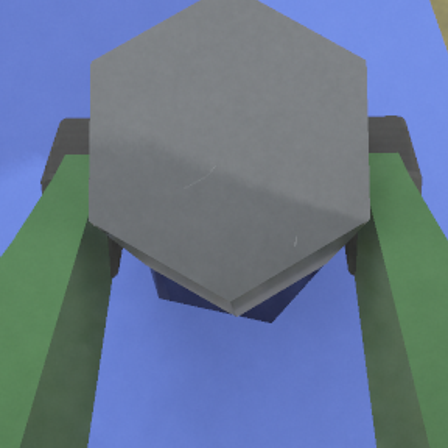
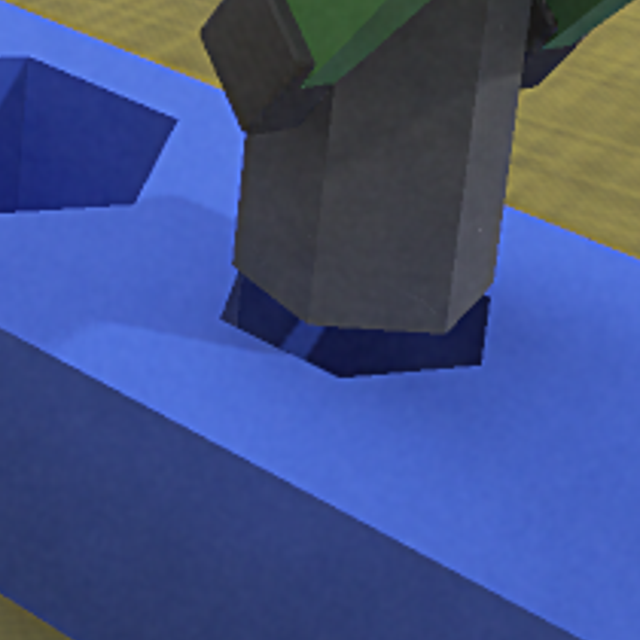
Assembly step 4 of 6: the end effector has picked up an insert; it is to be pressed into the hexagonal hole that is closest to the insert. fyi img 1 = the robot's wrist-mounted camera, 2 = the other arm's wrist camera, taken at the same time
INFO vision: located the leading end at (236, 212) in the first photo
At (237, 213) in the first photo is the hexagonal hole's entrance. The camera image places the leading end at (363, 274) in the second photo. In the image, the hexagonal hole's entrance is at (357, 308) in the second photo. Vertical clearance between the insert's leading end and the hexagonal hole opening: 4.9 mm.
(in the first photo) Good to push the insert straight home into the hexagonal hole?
Not yet. Twist the insert 17° counterclockwise, as seen from its tail end. Then guide it straight in.
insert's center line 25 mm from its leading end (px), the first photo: (234, 190)
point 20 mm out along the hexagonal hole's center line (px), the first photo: (235, 197)
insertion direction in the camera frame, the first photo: [-0.02, 0.15, 0.99]
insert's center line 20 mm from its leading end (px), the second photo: (380, 125)
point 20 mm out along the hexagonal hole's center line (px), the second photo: (375, 161)
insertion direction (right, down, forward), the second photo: [-0.08, 0.96, 0.26]
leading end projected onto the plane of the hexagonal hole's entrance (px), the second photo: (358, 309)
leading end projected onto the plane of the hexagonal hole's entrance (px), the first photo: (236, 215)
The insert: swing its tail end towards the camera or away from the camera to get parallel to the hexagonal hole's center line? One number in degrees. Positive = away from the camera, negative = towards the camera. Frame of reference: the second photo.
0
